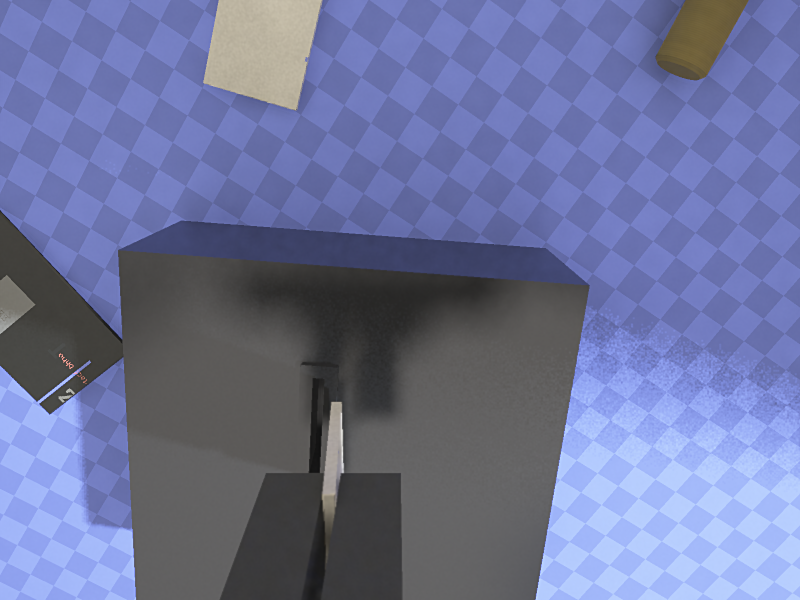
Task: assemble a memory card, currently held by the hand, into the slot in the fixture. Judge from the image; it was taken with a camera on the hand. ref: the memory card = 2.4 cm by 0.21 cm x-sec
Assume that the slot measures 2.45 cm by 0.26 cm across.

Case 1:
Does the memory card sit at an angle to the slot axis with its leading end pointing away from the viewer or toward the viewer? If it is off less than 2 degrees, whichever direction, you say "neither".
neither
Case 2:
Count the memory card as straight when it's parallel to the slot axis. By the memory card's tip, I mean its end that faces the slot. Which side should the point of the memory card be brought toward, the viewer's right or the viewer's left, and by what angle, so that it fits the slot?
The viewer's right, 3°
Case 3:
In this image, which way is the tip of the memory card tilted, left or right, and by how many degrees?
Left, 3 degrees
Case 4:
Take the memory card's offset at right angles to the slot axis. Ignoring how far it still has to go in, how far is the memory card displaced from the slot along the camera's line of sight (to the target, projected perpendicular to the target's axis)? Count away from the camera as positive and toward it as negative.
+2 mm
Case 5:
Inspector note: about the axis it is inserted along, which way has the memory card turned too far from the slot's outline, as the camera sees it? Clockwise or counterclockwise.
counterclockwise
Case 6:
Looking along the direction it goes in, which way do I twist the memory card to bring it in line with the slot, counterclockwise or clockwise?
Twist it 4° clockwise.
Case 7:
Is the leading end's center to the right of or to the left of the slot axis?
right
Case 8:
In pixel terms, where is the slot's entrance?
(316, 428)
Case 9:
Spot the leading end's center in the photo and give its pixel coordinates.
(338, 450)
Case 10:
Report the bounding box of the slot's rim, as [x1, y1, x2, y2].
[308, 378, 324, 476]
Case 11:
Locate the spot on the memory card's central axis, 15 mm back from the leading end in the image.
(335, 492)
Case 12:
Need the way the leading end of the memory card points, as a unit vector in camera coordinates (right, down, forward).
[-0.05, -0.31, 0.95]
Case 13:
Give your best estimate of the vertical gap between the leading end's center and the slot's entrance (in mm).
4 mm
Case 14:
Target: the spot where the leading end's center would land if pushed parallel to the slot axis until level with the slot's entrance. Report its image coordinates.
(339, 441)
